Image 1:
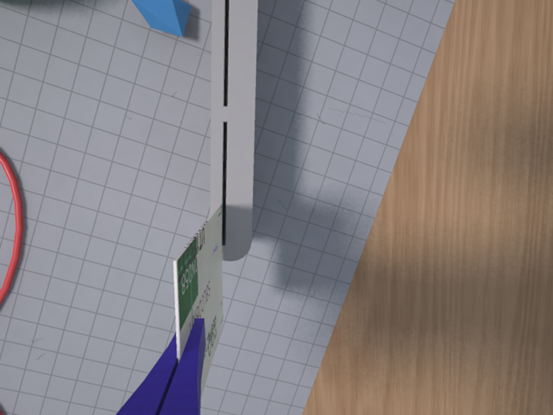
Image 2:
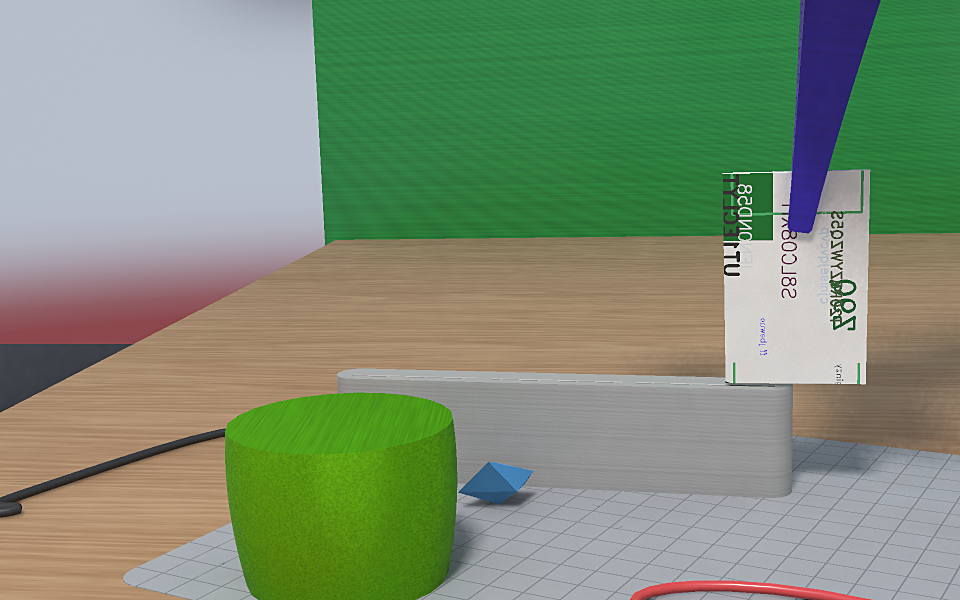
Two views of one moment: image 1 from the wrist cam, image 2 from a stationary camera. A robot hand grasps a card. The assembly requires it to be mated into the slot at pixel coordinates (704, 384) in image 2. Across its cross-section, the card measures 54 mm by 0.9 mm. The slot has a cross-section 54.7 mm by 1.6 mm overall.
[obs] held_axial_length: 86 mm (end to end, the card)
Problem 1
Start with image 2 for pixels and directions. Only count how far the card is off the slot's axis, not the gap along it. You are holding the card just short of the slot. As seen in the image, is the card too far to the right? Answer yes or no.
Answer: Yes
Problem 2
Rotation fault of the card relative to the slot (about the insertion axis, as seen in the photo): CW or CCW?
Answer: CCW
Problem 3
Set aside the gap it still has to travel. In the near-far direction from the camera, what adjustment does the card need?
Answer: Move it farther from the camera.
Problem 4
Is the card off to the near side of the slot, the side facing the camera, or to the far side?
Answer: near
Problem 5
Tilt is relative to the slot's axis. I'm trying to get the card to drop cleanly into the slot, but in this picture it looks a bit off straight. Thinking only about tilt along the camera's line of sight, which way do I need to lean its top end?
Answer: Away from the camera
